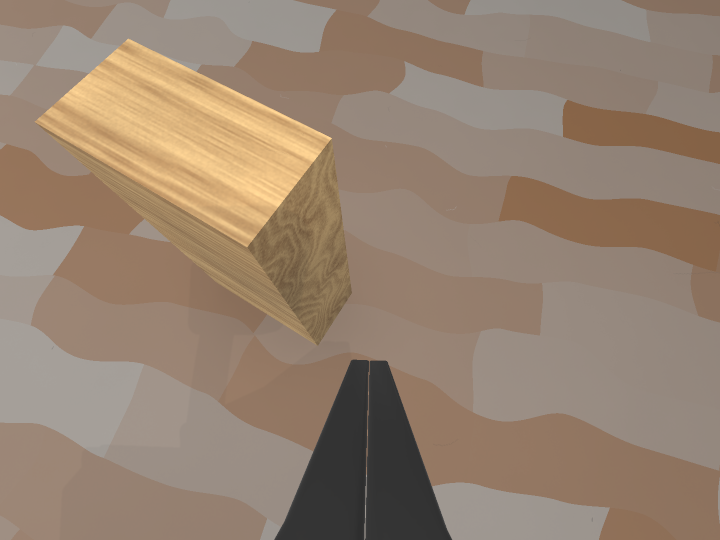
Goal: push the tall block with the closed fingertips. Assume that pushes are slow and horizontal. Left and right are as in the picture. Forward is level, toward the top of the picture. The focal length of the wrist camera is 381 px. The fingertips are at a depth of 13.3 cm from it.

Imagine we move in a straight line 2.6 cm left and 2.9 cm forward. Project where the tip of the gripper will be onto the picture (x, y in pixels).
(298, 293)

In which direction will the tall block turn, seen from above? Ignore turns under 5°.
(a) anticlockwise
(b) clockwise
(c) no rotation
c
